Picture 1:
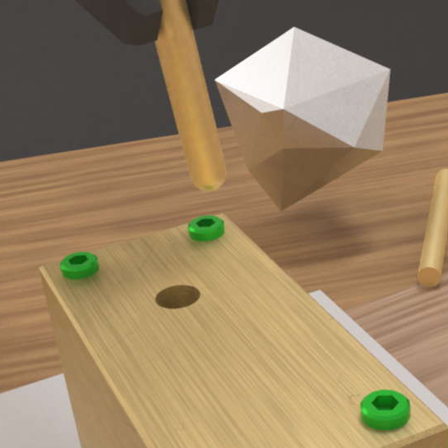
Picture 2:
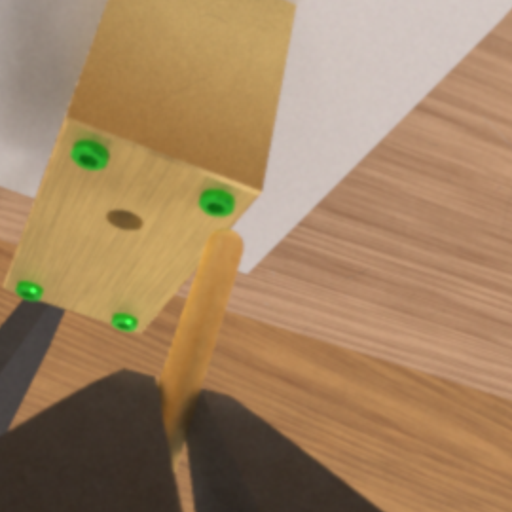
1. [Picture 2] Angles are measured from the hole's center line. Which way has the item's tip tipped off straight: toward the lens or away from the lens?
Away from the lens, by 3°.
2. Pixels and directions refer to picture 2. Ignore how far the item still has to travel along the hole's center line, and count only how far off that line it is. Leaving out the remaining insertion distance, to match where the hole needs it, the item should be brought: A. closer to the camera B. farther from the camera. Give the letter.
B
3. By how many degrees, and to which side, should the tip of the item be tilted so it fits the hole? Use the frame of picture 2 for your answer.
6° to the left
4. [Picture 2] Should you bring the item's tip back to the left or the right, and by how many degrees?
The left, 6°
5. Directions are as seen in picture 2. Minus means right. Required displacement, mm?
17 mm
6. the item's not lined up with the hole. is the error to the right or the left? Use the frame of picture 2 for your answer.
to the right
